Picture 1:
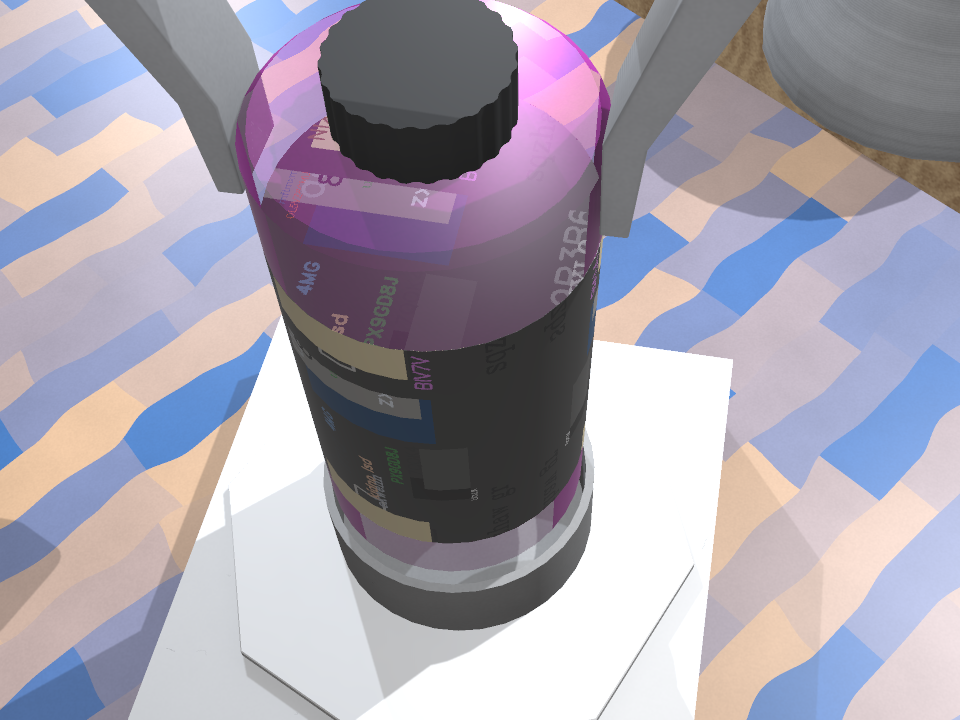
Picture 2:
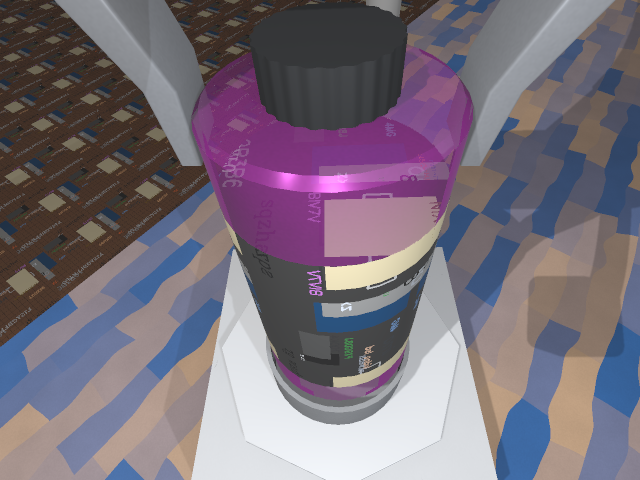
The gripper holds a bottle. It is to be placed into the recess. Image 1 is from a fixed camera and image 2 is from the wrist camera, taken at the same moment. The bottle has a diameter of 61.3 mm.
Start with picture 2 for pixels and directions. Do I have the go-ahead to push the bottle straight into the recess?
Yes. It's lined up and straight, so push it straight in.
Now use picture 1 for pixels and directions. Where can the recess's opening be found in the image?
(458, 466)
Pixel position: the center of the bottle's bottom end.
(456, 457)
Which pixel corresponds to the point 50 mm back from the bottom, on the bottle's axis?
(445, 344)
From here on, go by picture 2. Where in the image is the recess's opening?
(337, 336)
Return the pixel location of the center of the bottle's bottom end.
(338, 332)
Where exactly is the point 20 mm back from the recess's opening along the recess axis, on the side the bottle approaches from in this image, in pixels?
(337, 317)
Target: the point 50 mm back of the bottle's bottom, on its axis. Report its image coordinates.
(336, 270)
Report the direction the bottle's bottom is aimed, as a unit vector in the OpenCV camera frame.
[0.05, 0.63, 0.77]
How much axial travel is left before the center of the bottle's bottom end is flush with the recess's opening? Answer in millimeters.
4 mm
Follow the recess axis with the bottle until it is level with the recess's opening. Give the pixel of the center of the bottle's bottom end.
(338, 336)
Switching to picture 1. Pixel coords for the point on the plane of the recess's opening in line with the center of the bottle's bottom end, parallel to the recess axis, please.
(457, 465)
